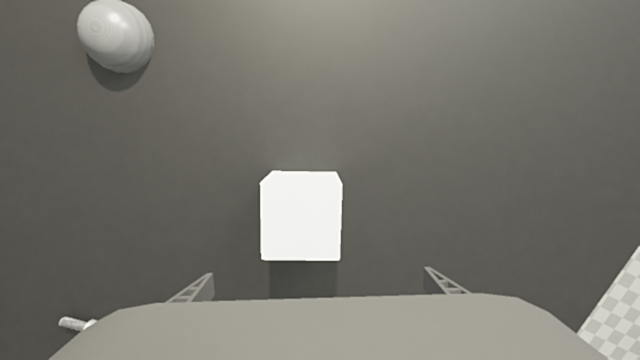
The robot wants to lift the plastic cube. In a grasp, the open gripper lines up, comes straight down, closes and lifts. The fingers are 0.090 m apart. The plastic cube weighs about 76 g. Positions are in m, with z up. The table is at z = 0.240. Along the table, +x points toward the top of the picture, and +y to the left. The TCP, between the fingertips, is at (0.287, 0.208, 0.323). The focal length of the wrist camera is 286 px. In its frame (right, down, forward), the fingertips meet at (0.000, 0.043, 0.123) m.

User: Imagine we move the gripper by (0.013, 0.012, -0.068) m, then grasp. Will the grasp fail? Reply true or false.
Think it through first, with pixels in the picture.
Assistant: Open fingertips: (230, 211) and (367, 207)
Their height above the table: 0.014 m
Way in: clear.
The fingers overlap it by 0.030 m from their tips.
Width at the pads: 0.043 m
Once gripped, the pads press on it head-on.
Weight: about 76 g
Center of mass: (302, 211), 0.001 m horizontally from the middle of where it's gripped
The pads can hold that.
Answer: false

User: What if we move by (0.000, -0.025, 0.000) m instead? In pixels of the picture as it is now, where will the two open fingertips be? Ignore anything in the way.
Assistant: (271, 283) and (480, 277)

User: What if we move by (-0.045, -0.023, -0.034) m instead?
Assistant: (279, 325) and (435, 320)

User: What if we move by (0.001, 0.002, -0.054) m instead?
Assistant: (241, 235) and (387, 231)

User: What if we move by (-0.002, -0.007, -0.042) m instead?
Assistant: (252, 248) and (408, 244)
